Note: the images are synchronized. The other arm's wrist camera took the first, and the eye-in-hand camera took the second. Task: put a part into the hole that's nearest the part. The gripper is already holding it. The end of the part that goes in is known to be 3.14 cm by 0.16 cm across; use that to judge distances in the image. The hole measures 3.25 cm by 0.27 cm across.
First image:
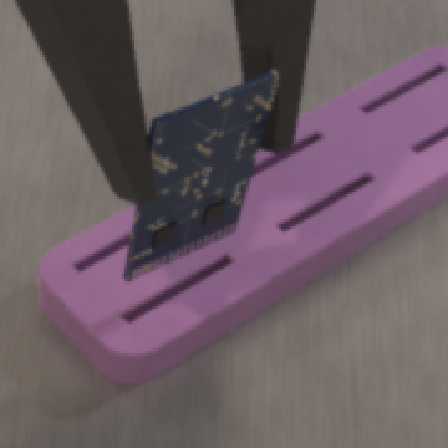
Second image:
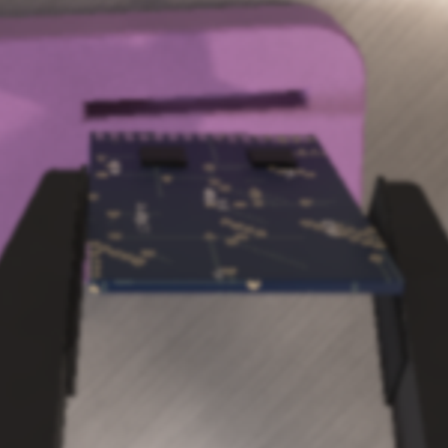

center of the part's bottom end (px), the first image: [180, 255]
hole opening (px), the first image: [178, 287]
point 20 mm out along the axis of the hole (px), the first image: [184, 229]
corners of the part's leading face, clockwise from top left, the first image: [123, 278], [231, 228], [235, 233], [126, 283]
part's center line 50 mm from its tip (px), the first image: [217, 96]
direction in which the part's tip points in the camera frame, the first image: [-0.16, 0.56, 0.81]
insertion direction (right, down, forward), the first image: [-0.08, 0.60, 0.80]
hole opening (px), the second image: [197, 104]
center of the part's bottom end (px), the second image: [202, 138]
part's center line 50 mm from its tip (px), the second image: [248, 286]
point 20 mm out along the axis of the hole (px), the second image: [215, 158]
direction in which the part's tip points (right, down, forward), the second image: [-0.09, -0.25, 0.96]
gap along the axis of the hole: 10 mm
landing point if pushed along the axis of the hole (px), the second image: [194, 112]
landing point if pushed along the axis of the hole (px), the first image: [177, 283]

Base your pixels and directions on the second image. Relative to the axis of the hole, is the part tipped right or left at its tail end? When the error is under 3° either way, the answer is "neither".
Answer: neither

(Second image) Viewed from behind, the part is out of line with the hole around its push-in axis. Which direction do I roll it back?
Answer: Counterclockwise

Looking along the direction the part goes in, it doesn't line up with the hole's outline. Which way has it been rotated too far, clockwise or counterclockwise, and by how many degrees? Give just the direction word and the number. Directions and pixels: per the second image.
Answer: clockwise 3.7

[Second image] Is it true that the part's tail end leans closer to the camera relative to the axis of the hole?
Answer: yes

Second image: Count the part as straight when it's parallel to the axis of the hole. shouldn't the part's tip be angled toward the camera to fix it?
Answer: yes

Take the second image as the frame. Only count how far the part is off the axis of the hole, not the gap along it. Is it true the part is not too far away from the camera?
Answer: No

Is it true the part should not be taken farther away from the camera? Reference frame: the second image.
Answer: Yes

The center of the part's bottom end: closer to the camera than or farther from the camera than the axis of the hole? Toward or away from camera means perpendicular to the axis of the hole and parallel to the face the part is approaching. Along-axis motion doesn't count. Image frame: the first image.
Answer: farther

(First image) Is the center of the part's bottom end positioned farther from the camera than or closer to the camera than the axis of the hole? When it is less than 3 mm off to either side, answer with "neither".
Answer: neither

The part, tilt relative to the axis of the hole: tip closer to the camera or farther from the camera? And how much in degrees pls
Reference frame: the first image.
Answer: farther, 2.3°

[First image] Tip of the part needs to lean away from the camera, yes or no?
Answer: No
